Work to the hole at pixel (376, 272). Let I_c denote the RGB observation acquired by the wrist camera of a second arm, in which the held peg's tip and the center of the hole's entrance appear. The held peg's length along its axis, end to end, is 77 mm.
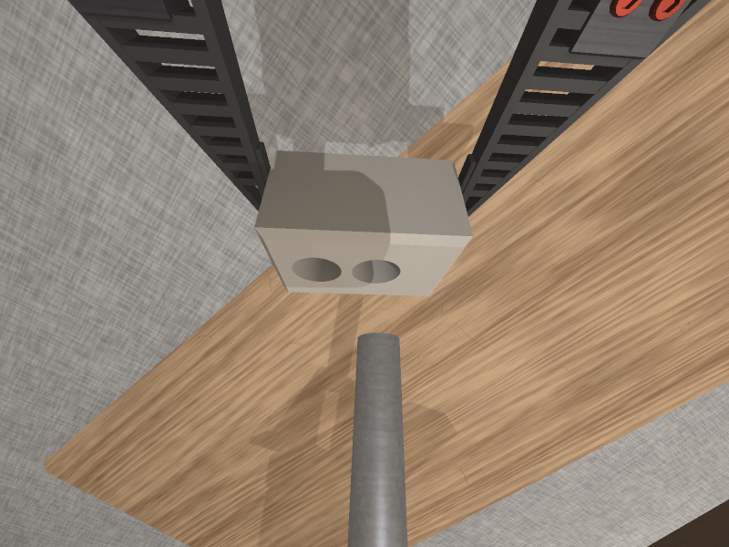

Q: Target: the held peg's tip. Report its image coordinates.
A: (378, 339)
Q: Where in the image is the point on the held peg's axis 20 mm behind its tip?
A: (378, 404)
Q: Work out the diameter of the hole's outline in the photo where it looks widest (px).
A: 48
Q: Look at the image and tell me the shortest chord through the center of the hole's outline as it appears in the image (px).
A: 23
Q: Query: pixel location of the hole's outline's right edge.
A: (400, 272)
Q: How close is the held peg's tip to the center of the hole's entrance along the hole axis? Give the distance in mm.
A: 21.5 mm
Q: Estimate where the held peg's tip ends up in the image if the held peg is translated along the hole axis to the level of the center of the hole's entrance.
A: (377, 283)
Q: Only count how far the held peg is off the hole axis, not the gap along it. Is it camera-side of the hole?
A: No.
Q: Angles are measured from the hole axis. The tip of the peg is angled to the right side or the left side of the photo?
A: It is angled to the right side.
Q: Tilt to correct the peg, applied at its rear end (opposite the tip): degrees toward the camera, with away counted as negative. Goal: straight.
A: -2°
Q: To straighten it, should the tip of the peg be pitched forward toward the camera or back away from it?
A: The tip should be pitched forward toward the camera.
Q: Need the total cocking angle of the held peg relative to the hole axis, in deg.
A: 3
